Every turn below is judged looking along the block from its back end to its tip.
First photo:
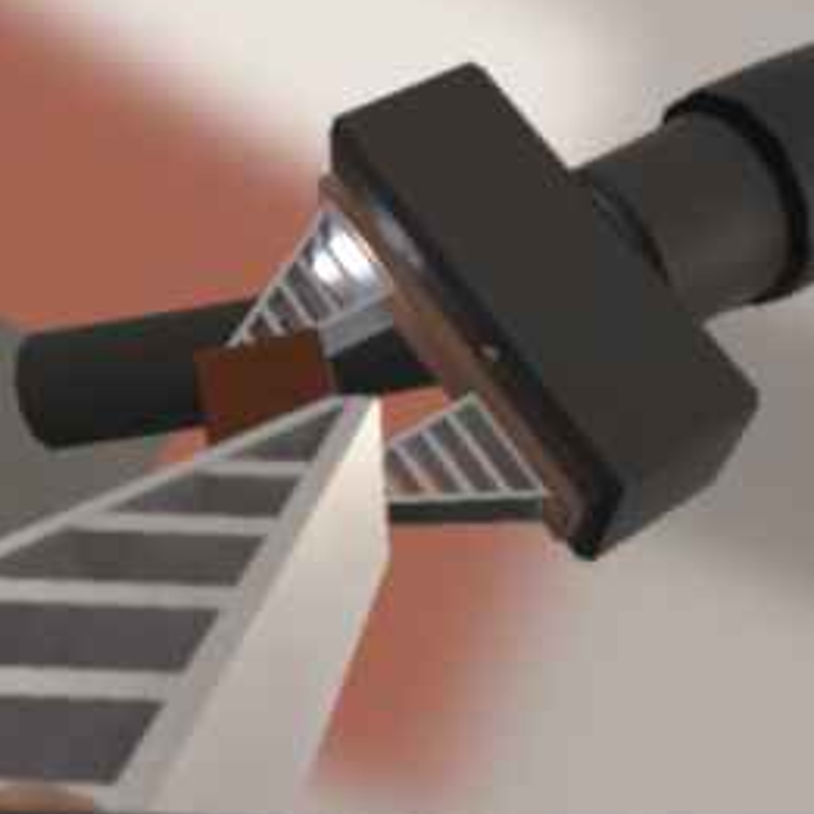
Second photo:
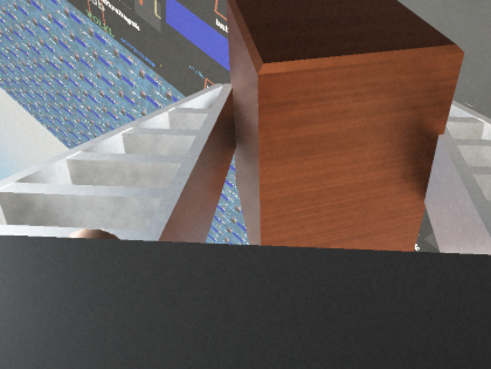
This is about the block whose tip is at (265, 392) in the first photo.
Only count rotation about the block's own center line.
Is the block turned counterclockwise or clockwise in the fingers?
counterclockwise
